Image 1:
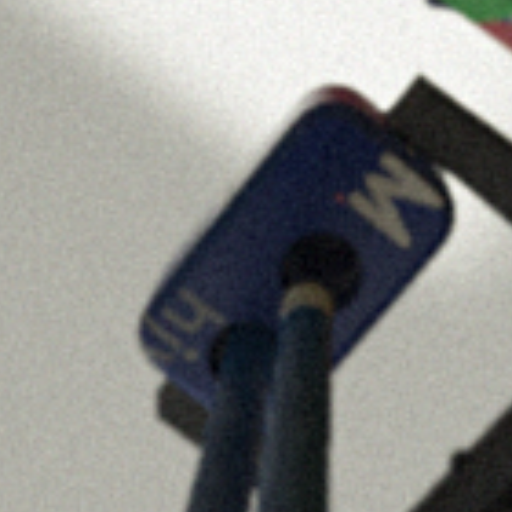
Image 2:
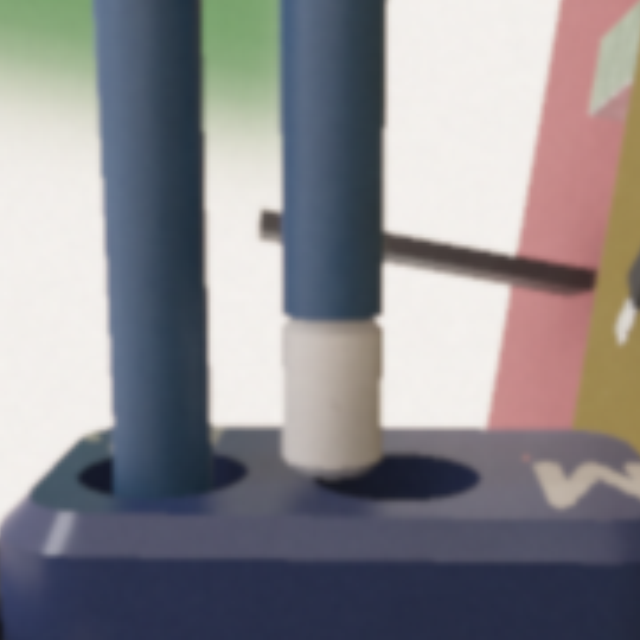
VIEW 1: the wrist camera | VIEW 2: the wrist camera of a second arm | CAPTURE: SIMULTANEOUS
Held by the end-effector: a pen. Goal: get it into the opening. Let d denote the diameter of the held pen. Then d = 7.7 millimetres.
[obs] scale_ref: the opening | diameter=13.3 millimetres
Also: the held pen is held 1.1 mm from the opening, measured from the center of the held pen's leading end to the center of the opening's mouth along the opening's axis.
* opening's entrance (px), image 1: (321, 273)
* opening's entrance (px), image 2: (397, 475)
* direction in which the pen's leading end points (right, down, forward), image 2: [-0.02, 0.97, 0.25]
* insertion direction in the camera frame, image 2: [-0.02, 0.97, 0.25]
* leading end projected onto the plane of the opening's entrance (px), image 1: (308, 303)
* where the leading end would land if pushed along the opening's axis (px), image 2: (332, 480)
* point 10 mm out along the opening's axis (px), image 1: (320, 291)
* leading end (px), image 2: (332, 466)
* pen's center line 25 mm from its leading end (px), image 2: (333, 135)
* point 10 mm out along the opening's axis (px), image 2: (399, 351)
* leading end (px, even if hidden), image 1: (308, 305)
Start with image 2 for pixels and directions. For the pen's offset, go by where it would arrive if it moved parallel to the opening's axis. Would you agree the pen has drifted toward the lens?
Yes
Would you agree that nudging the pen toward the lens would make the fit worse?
Yes
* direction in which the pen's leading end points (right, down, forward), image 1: [-0.01, -0.40, 0.91]
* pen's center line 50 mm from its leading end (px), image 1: (299, 425)
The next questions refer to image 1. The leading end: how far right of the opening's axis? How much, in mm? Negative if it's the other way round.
-1.8
